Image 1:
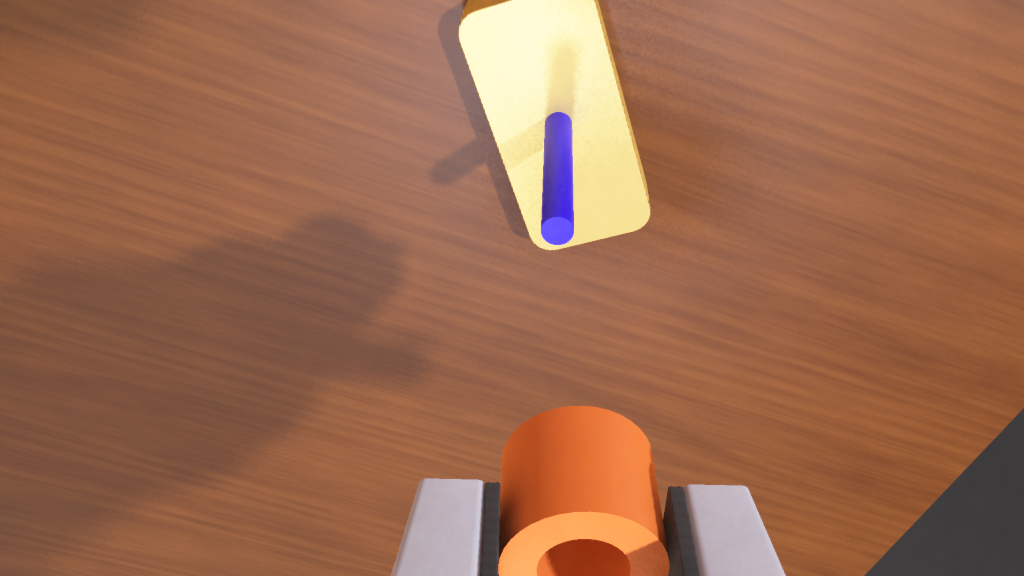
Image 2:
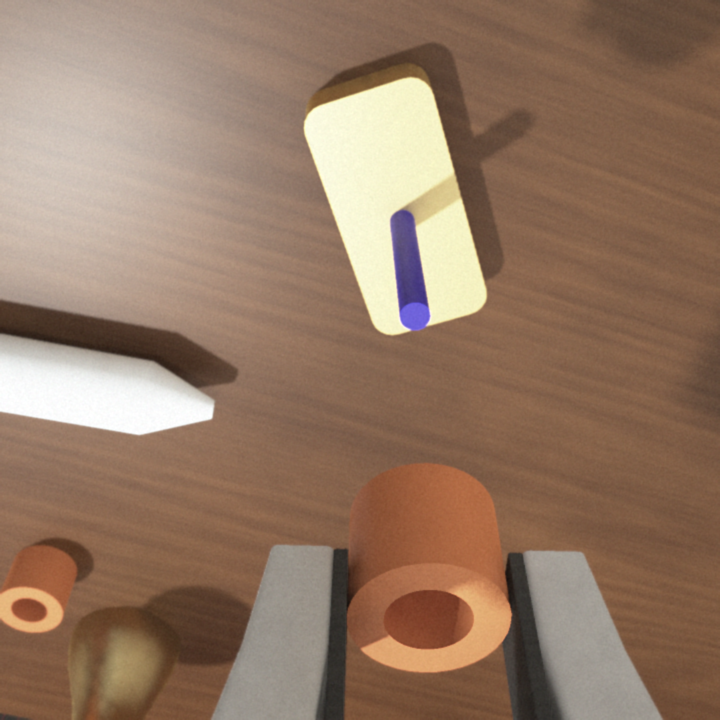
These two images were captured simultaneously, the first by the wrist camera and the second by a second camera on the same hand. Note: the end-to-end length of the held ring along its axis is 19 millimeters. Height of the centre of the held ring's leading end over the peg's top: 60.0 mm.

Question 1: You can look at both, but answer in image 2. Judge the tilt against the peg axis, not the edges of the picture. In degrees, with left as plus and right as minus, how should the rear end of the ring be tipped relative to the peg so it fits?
-2°
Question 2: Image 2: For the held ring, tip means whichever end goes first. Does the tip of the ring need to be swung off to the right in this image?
No.
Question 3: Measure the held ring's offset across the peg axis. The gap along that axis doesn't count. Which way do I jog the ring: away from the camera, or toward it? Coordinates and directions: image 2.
away
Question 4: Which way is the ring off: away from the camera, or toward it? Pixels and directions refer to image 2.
toward
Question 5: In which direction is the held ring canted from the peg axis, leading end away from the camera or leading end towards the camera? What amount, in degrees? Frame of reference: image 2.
1° towards
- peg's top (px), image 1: (557, 231)
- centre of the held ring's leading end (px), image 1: (576, 460)
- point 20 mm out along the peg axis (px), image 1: (556, 291)
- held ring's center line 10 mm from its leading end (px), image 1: (580, 515)
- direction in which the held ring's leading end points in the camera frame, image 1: [0.01, -0.56, 0.83]
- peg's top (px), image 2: (415, 316)
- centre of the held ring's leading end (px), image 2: (422, 516)
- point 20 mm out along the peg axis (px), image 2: (422, 370)
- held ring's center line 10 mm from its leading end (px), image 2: (425, 568)
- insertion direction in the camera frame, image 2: [-0.02, -0.54, 0.84]
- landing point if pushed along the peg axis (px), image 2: (400, 313)
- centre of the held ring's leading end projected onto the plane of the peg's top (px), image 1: (573, 234)
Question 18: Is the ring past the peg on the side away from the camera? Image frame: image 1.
Yes
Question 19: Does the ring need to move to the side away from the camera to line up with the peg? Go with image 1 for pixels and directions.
No
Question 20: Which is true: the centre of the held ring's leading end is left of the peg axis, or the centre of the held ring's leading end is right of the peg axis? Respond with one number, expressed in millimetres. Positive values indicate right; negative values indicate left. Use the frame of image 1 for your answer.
3.1
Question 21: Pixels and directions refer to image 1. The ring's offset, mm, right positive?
3.1 mm
